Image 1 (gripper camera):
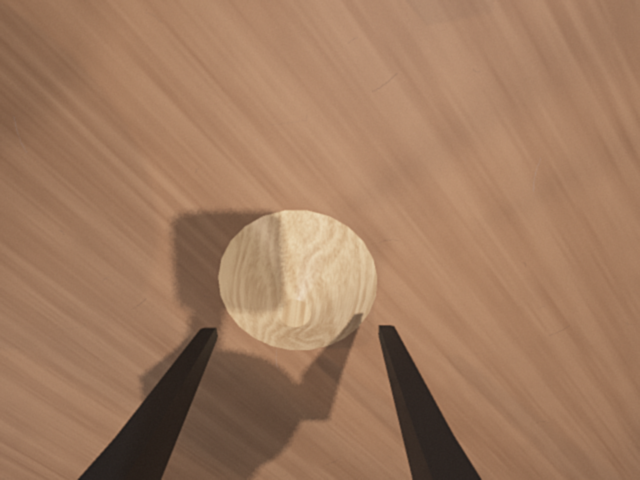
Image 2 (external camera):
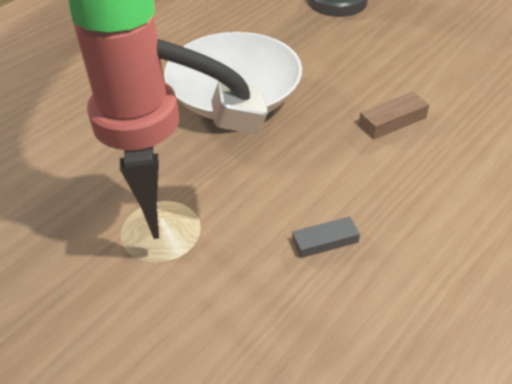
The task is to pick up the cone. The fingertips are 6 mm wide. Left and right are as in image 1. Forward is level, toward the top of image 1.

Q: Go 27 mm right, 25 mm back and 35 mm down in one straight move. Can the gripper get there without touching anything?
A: No
